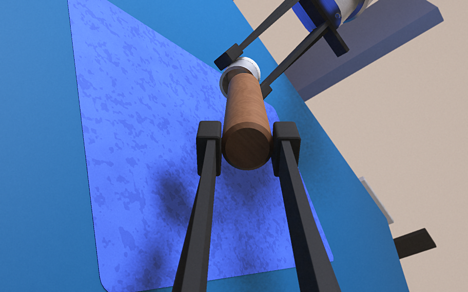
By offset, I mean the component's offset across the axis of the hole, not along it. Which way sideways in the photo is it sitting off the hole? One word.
right

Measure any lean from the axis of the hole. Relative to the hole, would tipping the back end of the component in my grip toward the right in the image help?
No
